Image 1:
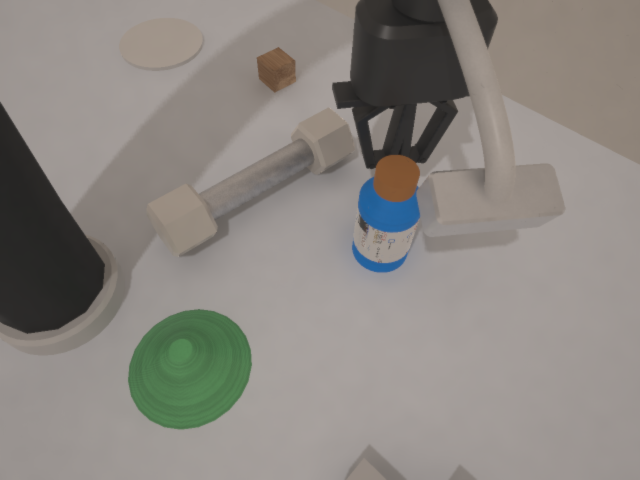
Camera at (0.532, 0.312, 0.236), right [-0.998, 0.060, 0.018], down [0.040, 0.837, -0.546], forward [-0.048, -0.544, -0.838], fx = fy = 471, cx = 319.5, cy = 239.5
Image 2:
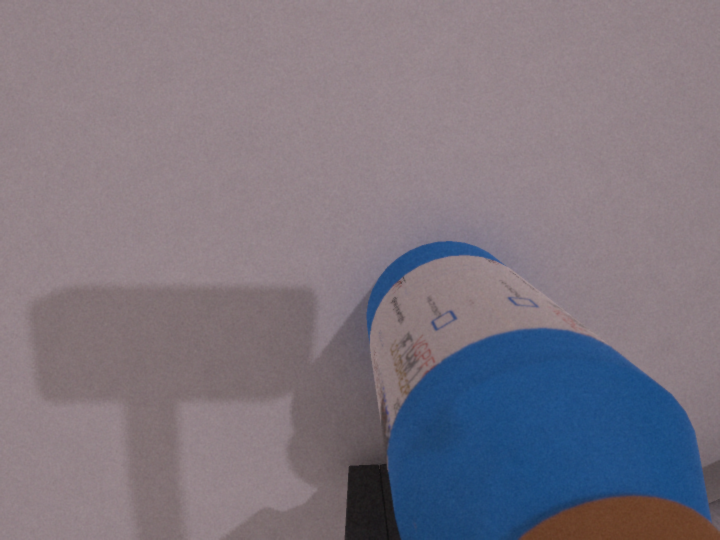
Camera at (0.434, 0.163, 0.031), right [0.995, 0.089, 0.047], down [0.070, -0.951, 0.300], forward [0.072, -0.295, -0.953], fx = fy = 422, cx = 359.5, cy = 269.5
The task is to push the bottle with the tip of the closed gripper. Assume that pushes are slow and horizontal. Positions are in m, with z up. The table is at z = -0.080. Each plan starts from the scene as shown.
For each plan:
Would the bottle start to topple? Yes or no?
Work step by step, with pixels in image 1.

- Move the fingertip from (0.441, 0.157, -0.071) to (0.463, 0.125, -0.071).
Center of mass: (386, 218)
Path: (424, 286) to (388, 250)
The push is 0.009 m up, and the edge of the base is 0.022 m past the center of mass.
Tipping takes table friction over about 2.4, and most tables have less.
Answer: No

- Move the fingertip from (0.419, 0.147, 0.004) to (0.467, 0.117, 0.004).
Center of mass: (386, 218)
Path: (480, 214) to (396, 179)
The push is 0.084 m up, and the edge of the base is 0.022 m past the center of mass.
Tipping takes table friction over about 0.3, and most tables have more.
Answer: Yes

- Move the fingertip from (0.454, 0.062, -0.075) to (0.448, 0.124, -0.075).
Center of mass: (386, 218)
Path: (387, 190) to (406, 252)
The push is 0.005 m up, and the edge of the base is 0.022 m past the center of mass.
Tipping takes table friction over about 4.4, and most tables have less.
Answer: No
